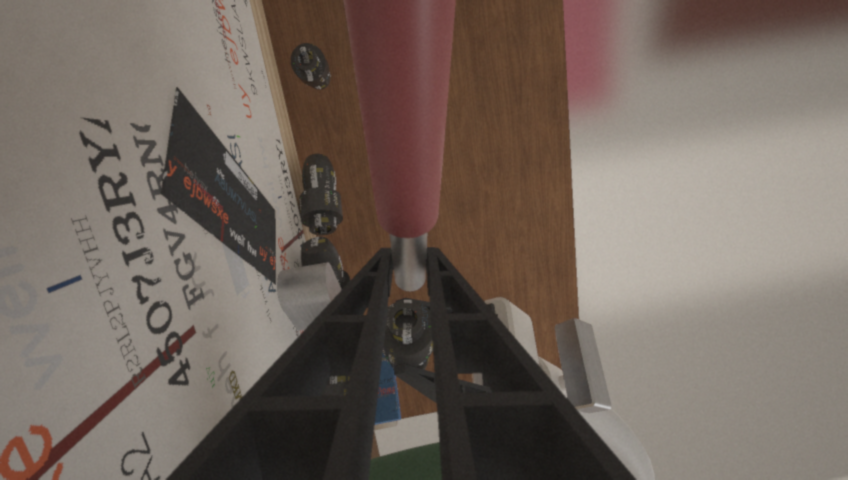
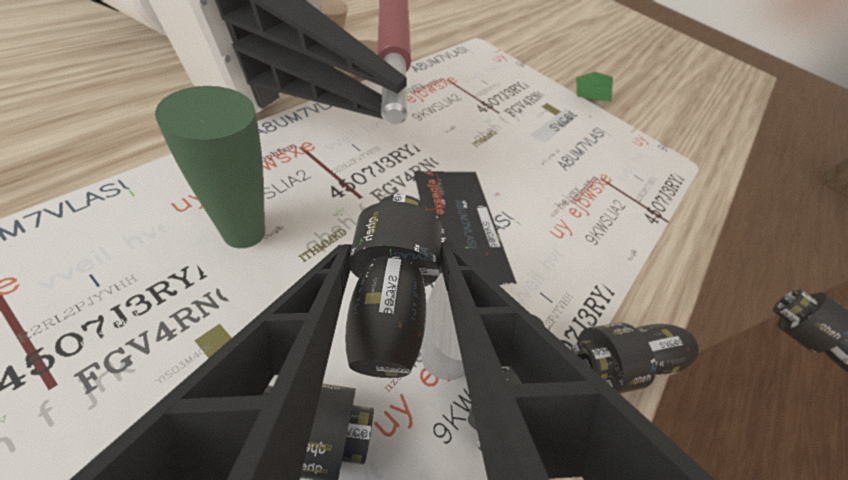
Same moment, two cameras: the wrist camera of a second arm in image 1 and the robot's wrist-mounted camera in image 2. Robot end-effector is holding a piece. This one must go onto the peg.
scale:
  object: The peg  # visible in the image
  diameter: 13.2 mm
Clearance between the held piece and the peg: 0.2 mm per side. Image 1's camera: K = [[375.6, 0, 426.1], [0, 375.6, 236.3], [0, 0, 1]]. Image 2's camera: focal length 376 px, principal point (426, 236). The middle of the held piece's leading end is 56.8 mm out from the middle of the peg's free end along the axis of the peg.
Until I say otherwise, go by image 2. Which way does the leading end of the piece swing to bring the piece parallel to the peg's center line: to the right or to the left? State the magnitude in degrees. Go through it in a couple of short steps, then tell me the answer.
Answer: Leading end at (402, 210)
50 mm back along its center line: (386, 320)
If it were straight, that would be at (404, 322)
The difference has a component of 17.9 px to the left
At about 2.85 px/mm, that's 17.9 / 2.85 = 6.3 mm
Its tail end leans asin(6.3 / 50) = 7° that way, so its leading end points to the right
Answer: left, 7°

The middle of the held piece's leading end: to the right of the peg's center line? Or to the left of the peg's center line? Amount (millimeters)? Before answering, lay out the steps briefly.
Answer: Leading end at (402, 210), peg at (394, 116)
Gap along the axis ≈ 56.8 mm
Pushed straight on, it lands at (400, 122)
Its miss has a component of 5.8 px to the right
Scale that way ≈ 1.98 px/mm
Offset = 5.8 / 1.98 = 2.9 mm
Answer: right, 2.9 mm

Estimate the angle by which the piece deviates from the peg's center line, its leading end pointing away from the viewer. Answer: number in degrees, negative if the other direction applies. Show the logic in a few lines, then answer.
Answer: If it were straight, the piece would be seen about 52° from end-on
It's seen about 51° from end-on
Its tail end leans 52 - 51 = 1° toward the viewer, so its leading end points away from the viewer
Answer: 1

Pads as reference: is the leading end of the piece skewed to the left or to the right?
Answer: right

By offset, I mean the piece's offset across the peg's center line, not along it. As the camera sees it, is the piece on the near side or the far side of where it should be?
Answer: the far side

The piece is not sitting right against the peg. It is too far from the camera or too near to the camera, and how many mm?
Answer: Too far from the camera, by 3.4 mm.
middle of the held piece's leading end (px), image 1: (405, 318)
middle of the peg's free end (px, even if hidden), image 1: (410, 279)
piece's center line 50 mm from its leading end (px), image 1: (409, 354)
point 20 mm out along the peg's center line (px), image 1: (410, 297)
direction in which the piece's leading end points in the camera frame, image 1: [0.00, -0.64, -0.77]
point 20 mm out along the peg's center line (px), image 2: (394, 144)
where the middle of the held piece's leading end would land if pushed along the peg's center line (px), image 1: (402, 273)

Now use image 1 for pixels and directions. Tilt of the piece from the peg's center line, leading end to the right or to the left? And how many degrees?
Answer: left, 1°

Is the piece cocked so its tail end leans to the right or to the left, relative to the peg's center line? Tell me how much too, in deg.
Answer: right, 1°
